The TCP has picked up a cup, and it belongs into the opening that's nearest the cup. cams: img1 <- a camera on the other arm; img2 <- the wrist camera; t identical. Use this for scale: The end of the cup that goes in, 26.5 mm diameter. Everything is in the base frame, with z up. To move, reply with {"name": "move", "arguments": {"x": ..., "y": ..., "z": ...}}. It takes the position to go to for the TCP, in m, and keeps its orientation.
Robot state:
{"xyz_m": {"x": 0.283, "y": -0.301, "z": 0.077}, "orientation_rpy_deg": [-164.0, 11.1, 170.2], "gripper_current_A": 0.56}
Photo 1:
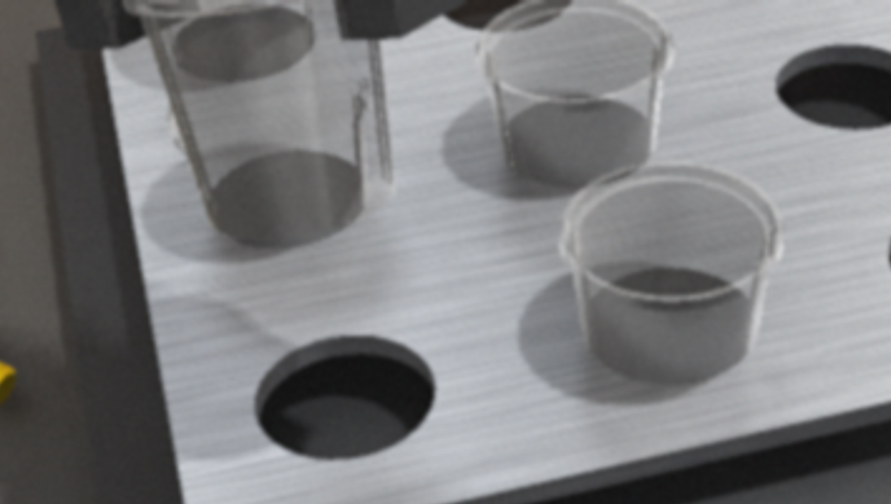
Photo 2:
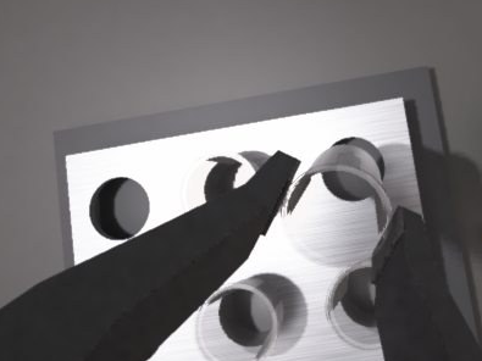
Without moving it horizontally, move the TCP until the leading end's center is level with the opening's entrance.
{"name": "move", "arguments": {"x": 0.283, "y": -0.301, "z": 0.043}}

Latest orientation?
[-164.0, 11.1, 170.2]

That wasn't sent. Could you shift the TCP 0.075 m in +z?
{"name": "move", "arguments": {"x": 0.283, "y": -0.301, "z": 0.152}}
